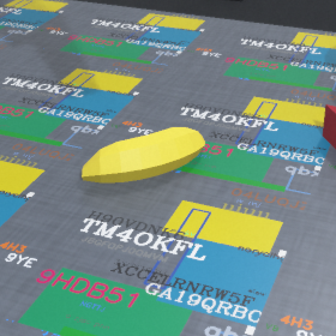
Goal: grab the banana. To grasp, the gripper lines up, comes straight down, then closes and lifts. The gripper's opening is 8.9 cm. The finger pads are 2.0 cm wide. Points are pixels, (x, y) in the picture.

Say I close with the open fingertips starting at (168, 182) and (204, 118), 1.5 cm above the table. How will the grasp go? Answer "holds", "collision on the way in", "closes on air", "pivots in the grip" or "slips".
slips
